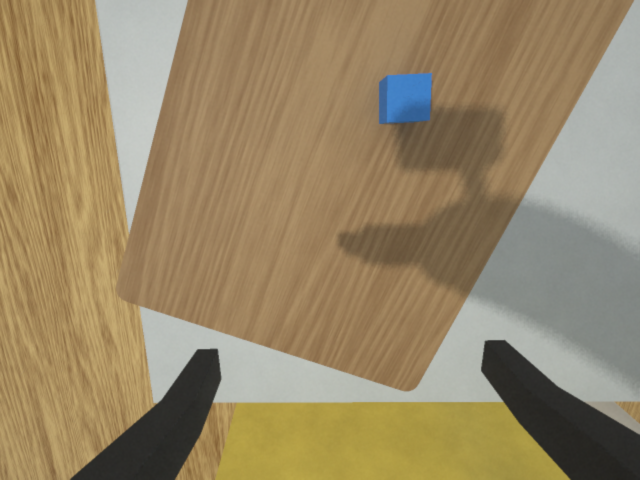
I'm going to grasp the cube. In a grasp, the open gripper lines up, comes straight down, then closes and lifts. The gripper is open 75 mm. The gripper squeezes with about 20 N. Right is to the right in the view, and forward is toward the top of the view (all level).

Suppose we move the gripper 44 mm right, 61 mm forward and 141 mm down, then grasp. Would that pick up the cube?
No.

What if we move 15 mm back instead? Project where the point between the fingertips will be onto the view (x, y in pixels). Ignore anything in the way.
(350, 403)

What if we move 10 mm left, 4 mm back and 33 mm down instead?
(315, 314)

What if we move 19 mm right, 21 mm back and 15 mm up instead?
(430, 462)

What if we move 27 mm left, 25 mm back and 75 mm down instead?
(281, 313)

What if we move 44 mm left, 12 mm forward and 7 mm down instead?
(201, 313)

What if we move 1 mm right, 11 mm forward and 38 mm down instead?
(344, 273)

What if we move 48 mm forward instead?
(357, 191)
